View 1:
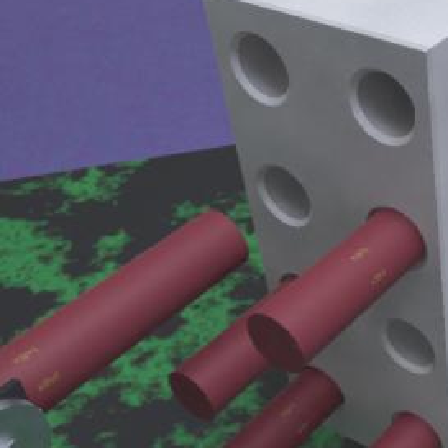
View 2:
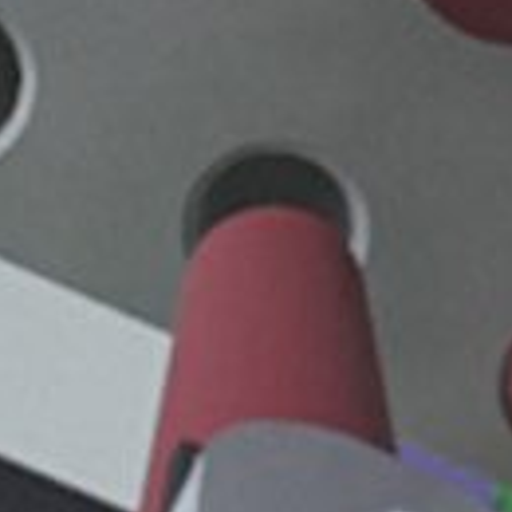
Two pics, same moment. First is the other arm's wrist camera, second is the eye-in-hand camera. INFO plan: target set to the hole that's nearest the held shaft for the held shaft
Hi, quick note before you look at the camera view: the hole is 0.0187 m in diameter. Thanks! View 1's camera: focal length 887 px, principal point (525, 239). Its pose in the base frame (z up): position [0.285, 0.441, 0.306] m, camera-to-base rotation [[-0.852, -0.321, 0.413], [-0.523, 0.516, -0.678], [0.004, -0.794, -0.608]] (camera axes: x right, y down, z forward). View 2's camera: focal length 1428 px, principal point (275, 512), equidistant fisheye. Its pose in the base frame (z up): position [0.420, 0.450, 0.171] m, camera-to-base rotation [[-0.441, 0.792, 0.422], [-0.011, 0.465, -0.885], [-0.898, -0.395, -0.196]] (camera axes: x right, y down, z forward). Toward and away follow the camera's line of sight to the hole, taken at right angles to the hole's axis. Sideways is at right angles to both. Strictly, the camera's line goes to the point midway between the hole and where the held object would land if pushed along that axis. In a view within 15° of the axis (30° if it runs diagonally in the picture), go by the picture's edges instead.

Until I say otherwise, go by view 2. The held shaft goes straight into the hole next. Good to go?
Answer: Yes. It's lined up and straight, so guide it straight in.
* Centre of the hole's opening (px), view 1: (283, 196)
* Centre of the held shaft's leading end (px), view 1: (224, 237)
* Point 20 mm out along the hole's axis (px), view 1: (235, 229)
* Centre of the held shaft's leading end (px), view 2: (274, 295)
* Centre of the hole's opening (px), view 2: (274, 231)
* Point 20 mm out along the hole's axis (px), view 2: (274, 282)
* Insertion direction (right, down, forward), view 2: [0.00, -0.45, 0.89]
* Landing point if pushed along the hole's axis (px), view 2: (274, 231)
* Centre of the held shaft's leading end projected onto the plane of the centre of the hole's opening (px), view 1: (283, 196)
